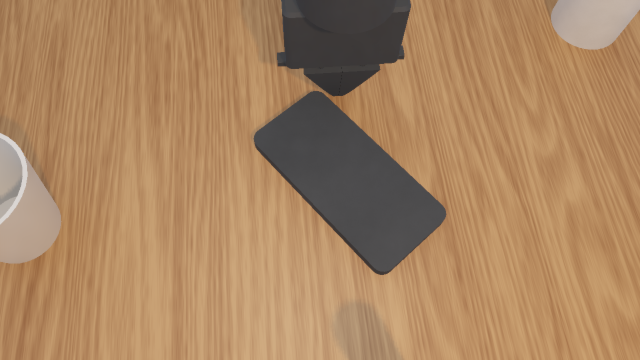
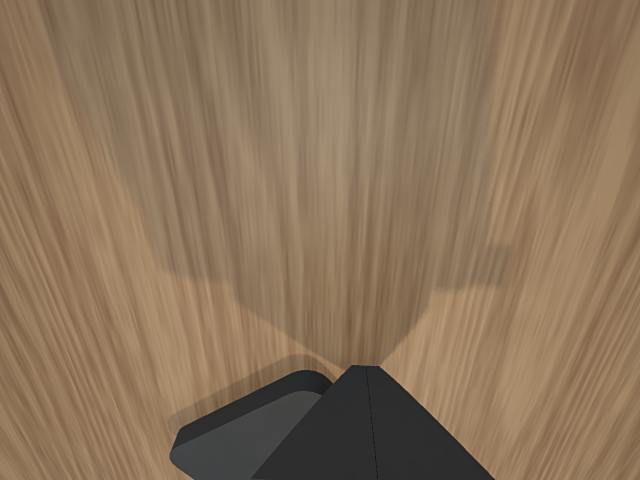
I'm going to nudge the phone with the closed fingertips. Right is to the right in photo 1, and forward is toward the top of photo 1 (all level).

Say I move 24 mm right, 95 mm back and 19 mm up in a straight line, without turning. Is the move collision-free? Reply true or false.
false
